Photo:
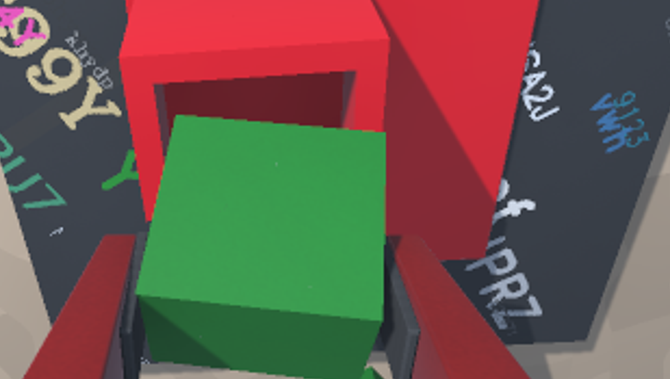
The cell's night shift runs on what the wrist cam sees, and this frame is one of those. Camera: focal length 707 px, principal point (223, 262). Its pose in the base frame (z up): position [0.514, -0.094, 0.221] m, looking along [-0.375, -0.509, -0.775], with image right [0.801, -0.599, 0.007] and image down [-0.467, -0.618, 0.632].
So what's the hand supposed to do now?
Tilt the held piece's rear end 10 degrees right and 18 degrees to the near side, pivoting on its leading end. Turn it 4 degrees counterclockwise, as seen from its rear end. Move the held piece 2.7 mm left and 2.0 mm to the near side. Then slide it straight in.
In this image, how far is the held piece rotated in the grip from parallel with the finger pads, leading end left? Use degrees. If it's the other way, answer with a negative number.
-8
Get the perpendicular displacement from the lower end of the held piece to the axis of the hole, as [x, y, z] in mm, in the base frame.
[-1.4, 3.0, 0.0]
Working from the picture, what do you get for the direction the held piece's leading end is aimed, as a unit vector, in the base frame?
[0.31, 0.18, -0.93]
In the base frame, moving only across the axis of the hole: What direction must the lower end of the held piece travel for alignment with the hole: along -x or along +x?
-x
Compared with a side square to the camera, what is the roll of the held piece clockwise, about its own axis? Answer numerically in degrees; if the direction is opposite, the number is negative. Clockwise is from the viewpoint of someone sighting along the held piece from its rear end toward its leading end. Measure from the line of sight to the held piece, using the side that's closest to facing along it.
-2
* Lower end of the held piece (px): (276, 168)
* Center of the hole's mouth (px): (257, 138)
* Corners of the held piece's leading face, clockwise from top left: (175, 114), (386, 132), (364, 215), (185, 198)
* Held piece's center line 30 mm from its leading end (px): (257, 330)
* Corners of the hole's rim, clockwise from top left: (153, 83), (357, 70), (350, 187), (169, 198)
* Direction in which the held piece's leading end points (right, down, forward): [0.13, -0.85, 0.52]
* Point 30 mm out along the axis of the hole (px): (266, 245)
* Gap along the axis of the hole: 7.2 mm
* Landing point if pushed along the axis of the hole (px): (274, 146)
